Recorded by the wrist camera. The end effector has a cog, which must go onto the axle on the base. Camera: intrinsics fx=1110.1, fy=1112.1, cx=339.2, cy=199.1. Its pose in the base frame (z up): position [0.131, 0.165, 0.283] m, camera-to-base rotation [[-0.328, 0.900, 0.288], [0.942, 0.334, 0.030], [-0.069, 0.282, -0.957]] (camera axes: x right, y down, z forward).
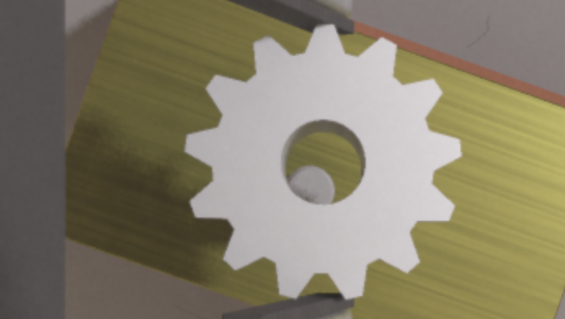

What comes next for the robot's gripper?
Shift the cog 2 mm to the left and 3 mm toward the bottom of the picture. Then slide it straight on.
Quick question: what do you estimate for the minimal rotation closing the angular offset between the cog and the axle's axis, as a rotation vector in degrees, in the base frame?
[-1, 1, 0]
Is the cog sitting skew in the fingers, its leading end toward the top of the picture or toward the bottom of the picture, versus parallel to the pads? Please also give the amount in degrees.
2° down
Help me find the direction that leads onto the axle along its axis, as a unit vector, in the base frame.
[0.30, 0.00, -0.95]
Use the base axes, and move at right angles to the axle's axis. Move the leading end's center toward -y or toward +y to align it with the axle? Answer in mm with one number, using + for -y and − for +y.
1
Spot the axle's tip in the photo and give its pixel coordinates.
[309, 191]
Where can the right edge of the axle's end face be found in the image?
[331, 191]
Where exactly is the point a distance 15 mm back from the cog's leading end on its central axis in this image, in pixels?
[323, 164]
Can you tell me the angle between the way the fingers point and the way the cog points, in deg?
21
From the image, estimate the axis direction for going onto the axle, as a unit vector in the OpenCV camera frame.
[-0.03, 0.00, 1.00]
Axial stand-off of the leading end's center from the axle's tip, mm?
Unclear from nearly end-on: roughly 24 to 46 mm. A look from the side would help.
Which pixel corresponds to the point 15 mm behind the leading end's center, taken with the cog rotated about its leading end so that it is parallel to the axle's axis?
[325, 167]
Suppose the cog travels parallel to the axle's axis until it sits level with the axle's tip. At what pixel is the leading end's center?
[320, 174]
